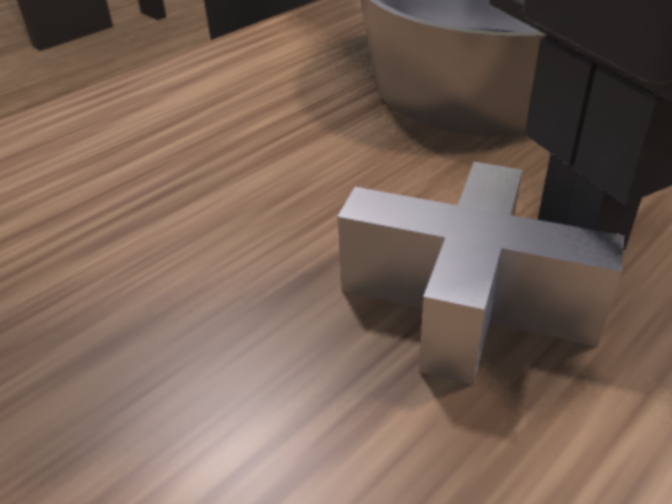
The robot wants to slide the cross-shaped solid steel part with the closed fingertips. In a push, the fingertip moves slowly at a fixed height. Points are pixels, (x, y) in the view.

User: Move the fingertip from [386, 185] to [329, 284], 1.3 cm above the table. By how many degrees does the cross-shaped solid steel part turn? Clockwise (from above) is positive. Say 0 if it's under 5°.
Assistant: -40
